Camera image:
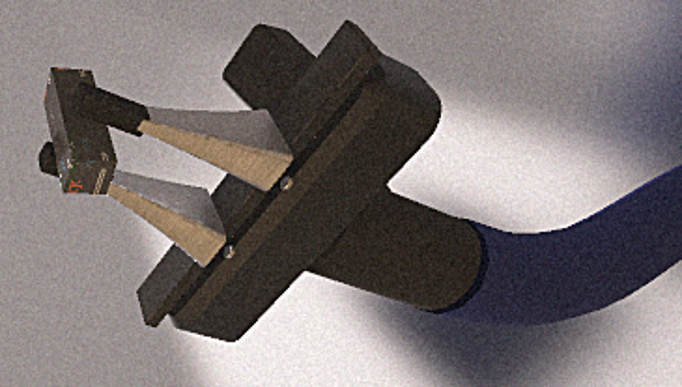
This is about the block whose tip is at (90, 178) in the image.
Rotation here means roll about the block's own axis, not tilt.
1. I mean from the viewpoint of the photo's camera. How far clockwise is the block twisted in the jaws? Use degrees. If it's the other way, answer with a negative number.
-17
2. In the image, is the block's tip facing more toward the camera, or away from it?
Toward
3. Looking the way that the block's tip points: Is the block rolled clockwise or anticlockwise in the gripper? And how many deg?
Clockwise, 17°
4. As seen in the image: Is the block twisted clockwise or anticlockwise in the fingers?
Anticlockwise
